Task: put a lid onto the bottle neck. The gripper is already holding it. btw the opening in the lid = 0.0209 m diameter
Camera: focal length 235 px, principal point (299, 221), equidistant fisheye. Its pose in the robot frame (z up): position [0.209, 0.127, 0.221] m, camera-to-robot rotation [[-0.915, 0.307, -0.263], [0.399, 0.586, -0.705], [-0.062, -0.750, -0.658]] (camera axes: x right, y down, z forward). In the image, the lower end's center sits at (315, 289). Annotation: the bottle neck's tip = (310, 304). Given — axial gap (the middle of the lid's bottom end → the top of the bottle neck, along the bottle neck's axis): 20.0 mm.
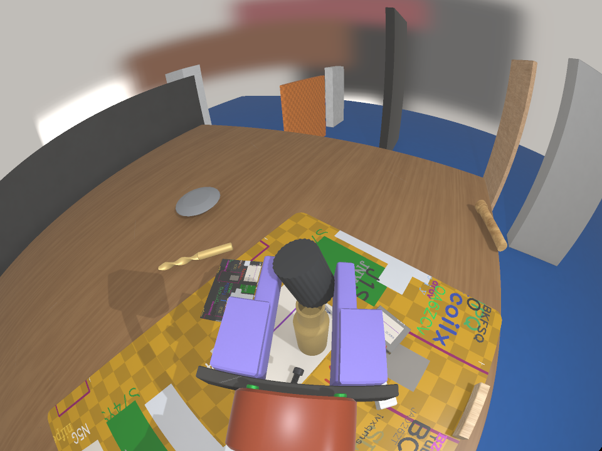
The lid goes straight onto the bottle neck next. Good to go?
No. Swing the lid's back end 19 degrees to the right, pivoting on its lower end. Move the lid 3.8 mm to the left. Then guide it straight on.
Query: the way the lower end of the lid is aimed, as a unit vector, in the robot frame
[-0.29, 0.16, -0.94]
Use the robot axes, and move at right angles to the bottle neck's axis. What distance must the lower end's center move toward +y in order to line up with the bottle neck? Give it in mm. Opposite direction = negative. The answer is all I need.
-1.7
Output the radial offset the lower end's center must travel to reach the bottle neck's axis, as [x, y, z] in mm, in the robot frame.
[3.4, -1.7, 0.0]
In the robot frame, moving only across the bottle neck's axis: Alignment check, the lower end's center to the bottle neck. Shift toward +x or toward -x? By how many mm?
+x, 3.4 mm
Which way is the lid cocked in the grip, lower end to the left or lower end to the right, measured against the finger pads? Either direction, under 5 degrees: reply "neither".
Right
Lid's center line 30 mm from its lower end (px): (296, 259)
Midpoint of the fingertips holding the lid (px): (308, 268)
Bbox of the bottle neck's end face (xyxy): [296, 292, 324, 317]
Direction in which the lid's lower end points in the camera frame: [0.38, 0.71, 0.58]
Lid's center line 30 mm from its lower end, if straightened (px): (315, 257)
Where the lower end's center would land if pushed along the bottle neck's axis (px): (315, 304)
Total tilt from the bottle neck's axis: 19 degrees
